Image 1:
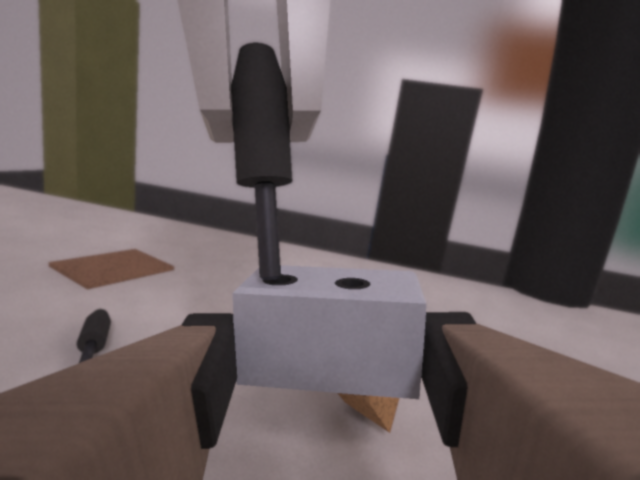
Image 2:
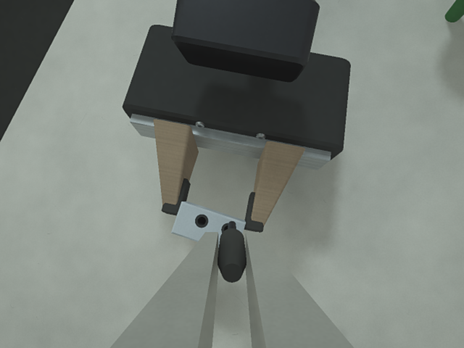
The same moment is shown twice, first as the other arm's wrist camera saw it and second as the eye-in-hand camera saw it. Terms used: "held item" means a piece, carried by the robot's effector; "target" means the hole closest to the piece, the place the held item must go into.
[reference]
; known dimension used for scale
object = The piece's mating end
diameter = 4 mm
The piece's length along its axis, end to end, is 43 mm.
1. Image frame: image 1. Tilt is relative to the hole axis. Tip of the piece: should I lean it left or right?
Left.
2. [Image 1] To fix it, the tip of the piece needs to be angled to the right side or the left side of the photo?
It needs to be angled to the left side.
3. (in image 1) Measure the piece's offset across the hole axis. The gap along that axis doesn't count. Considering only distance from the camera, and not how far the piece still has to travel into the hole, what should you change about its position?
Move it farther from the camera
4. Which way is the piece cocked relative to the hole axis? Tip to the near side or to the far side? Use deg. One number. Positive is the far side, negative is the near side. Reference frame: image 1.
-16
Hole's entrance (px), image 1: (280, 279)
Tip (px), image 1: (270, 279)
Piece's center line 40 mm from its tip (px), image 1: (257, 67)
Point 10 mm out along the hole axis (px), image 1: (279, 228)
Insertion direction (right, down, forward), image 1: [-0.01, 0.98, 0.22]
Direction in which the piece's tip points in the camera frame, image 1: [0.07, 1.00, -0.06]
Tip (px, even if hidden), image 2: (232, 224)
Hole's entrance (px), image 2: (228, 229)
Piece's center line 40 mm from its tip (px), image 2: (232, 268)
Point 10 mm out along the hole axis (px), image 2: (227, 232)
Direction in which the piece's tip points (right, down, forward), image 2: [0.00, -0.17, 0.98]
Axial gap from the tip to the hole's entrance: 1.1 mm
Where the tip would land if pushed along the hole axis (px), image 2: (232, 224)
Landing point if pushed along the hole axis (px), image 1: (270, 285)
